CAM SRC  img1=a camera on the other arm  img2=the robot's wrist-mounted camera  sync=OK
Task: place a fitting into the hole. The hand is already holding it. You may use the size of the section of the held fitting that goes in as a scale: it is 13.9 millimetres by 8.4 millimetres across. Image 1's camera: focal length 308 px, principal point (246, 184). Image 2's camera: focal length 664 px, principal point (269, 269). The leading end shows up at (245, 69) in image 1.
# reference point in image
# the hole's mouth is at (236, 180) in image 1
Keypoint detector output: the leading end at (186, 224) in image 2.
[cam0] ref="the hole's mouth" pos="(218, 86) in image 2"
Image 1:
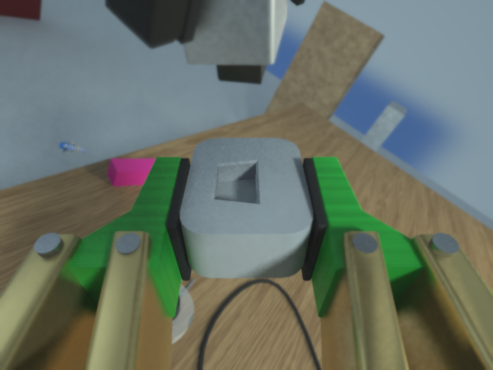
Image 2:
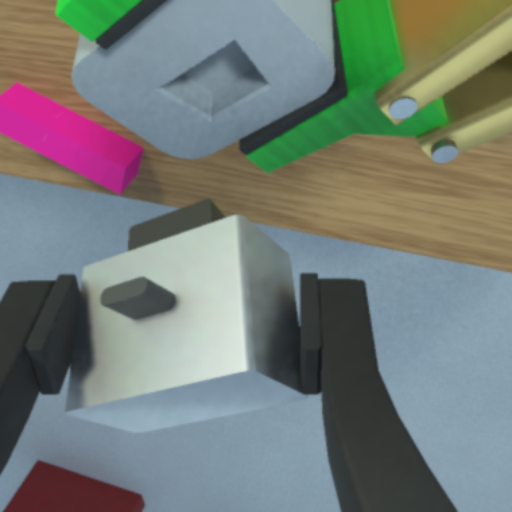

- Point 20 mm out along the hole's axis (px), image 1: (234, 105)
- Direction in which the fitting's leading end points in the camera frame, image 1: [0.06, 0.73, 0.68]
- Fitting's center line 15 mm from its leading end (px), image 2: (186, 322)
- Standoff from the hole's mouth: 26.6 mm
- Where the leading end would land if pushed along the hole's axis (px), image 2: (197, 84)
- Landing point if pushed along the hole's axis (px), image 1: (245, 174)
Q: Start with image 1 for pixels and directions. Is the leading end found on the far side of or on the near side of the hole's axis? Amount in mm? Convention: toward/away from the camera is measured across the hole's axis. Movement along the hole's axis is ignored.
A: 2.2 mm to the far side
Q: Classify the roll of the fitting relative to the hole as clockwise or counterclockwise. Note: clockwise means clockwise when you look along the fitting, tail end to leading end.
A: Clockwise
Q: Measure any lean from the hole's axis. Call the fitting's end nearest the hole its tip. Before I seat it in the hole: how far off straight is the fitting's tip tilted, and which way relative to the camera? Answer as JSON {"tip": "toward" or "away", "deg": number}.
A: {"tip": "away", "deg": 2}
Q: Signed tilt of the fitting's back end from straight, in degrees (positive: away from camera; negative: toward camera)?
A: -2°
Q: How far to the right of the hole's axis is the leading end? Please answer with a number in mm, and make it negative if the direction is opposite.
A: 2.4
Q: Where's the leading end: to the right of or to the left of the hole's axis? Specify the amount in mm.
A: 2.4 mm right
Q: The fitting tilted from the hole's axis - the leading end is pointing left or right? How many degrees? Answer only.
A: 4° right
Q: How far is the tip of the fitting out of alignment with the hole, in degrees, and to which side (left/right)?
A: 4 degrees, right
